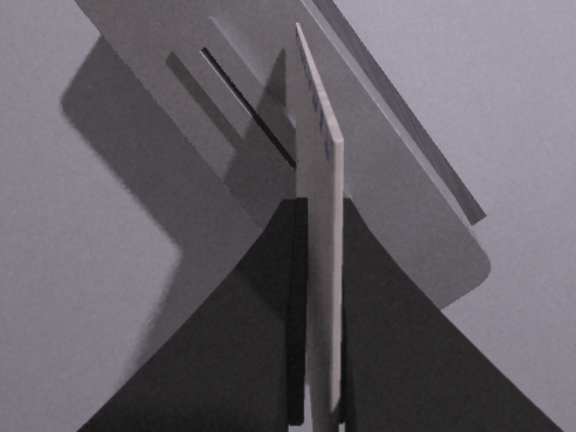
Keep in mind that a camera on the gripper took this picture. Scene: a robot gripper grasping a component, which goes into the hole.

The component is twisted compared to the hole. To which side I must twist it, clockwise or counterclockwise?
Counterclockwise
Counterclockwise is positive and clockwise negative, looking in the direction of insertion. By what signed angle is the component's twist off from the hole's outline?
-36°
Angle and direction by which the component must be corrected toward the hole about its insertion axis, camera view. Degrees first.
36° counterclockwise
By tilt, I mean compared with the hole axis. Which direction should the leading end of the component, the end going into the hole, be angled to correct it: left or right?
right
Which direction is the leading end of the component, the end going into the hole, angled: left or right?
left
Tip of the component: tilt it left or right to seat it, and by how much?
Right by 6°
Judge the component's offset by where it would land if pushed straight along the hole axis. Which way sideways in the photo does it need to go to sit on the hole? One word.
left
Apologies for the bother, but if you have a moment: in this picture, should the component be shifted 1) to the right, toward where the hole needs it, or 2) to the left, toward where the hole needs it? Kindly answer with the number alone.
2
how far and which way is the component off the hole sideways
7.9 mm right
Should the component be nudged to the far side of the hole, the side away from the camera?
Yes
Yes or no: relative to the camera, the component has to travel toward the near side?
No
